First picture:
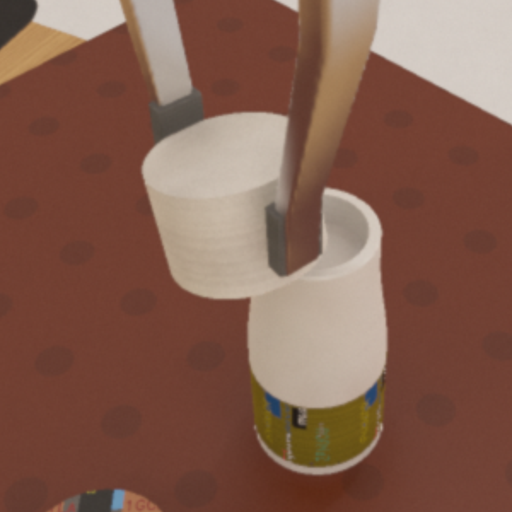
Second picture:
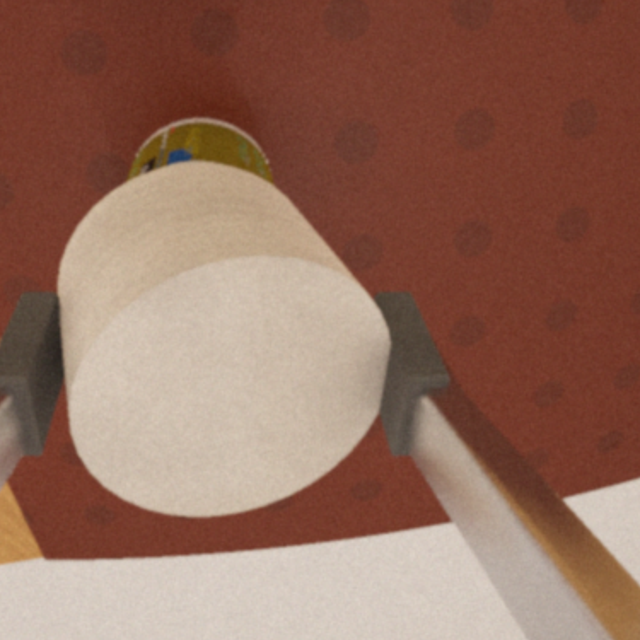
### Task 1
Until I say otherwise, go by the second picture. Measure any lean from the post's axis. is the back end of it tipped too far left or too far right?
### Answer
right

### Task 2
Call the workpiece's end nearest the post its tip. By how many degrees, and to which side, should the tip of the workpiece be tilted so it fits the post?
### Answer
14° to the right

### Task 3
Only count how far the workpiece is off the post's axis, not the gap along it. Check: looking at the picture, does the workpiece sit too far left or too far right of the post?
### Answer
Too far left

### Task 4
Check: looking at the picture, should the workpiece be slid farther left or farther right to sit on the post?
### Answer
Farther right

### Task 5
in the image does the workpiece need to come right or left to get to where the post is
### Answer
right

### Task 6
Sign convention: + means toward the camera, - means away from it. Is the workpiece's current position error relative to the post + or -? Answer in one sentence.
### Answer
The error is +.
